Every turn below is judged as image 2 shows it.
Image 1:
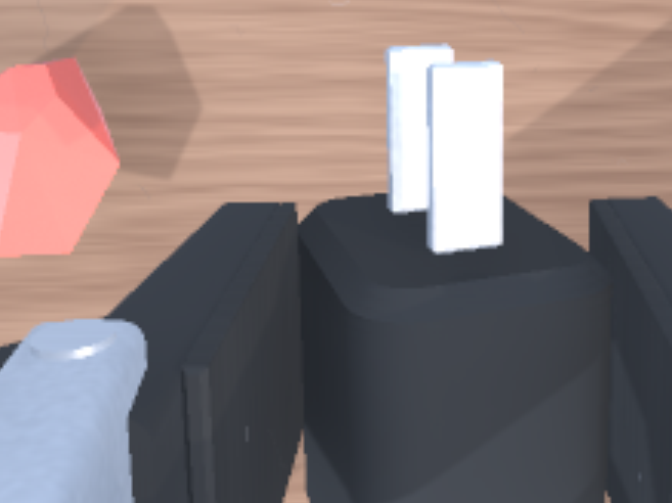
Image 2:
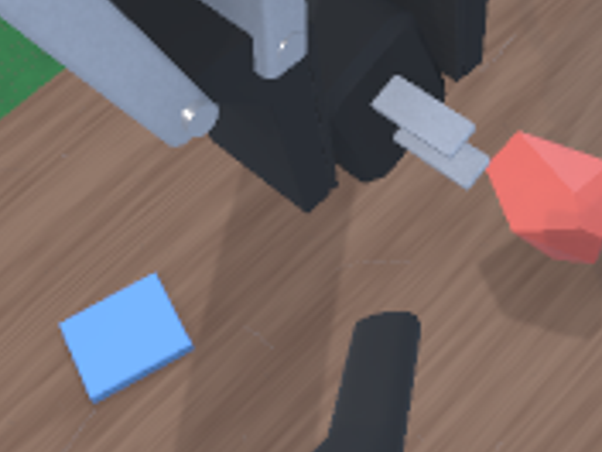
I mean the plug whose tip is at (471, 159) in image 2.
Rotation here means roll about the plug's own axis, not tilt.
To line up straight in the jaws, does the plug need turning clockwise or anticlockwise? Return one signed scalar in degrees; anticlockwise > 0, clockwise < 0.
-19

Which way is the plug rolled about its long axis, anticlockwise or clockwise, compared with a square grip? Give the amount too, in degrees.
Anticlockwise, 19°
